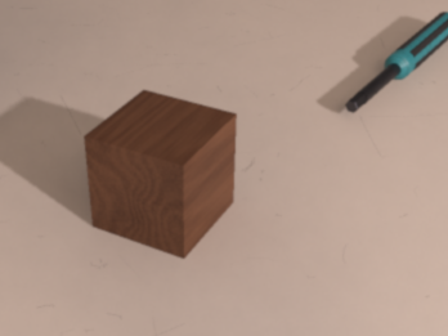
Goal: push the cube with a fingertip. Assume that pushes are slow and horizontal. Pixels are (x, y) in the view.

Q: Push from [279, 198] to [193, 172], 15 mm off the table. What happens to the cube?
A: It slides, and turns counterclockwise by about 20° (seen from above).
